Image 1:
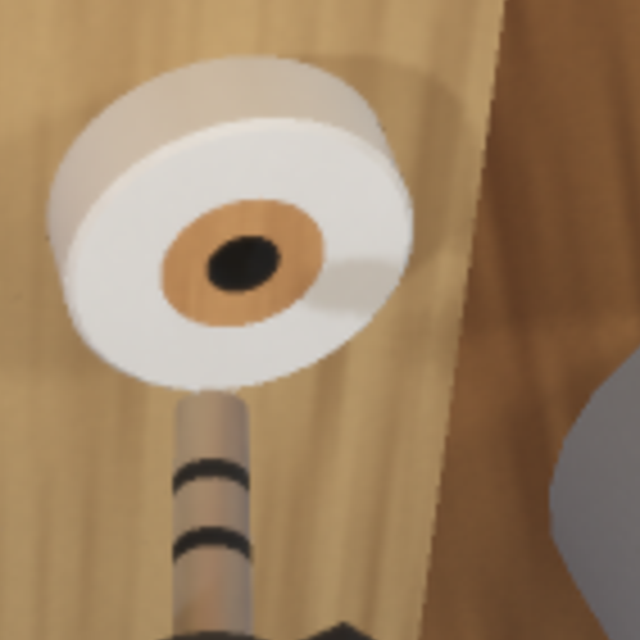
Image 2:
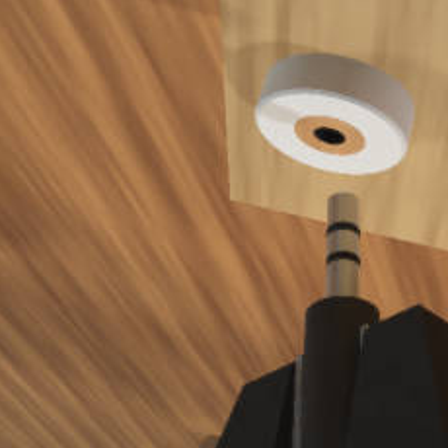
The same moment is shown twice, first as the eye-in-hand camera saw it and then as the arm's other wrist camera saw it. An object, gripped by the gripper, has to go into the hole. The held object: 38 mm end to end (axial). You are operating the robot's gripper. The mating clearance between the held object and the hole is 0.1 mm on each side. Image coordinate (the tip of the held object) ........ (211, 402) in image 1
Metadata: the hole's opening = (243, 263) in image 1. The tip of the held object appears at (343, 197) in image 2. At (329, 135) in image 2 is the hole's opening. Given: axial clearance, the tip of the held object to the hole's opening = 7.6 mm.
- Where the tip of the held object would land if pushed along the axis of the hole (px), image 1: (176, 290)
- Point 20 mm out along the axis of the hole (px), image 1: (351, 581)
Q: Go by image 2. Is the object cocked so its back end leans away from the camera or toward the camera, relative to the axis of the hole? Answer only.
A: Toward
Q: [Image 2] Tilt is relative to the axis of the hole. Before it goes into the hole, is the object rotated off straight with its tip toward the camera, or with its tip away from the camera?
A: It's rotated with its tip away from the camera.
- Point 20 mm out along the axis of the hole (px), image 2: (284, 304)
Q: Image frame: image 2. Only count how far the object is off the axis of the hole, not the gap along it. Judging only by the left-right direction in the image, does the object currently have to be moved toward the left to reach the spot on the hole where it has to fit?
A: Yes
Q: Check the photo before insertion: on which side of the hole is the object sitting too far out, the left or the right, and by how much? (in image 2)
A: The right, 3.2 mm
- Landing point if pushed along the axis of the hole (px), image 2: (358, 136)
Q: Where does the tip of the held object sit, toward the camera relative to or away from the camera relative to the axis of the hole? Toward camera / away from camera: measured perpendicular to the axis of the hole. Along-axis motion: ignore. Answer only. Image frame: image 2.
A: Toward
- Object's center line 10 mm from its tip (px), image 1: (212, 594)
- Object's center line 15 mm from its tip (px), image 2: (342, 325)
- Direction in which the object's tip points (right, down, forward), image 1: [0.00, -0.64, 0.77]
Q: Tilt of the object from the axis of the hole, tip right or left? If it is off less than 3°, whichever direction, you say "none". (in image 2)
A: Left
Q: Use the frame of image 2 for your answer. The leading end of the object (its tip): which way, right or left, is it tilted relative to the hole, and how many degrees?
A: Left, 11.2°
